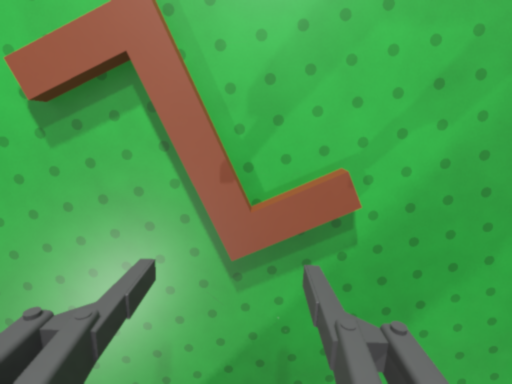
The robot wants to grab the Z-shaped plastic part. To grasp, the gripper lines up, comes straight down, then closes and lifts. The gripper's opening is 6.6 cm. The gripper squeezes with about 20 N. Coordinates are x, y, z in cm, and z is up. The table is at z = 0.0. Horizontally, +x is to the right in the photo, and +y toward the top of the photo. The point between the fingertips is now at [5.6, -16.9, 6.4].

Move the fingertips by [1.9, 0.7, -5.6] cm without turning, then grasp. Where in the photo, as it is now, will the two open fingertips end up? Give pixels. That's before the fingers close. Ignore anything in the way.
[215, 215] and [319, 220]

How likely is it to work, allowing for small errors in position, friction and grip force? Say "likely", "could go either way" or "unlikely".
unlikely

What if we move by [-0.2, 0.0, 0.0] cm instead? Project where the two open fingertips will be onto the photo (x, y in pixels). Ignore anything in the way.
[152, 269] and [298, 275]

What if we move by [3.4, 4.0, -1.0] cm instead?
[231, 177] and [377, 184]
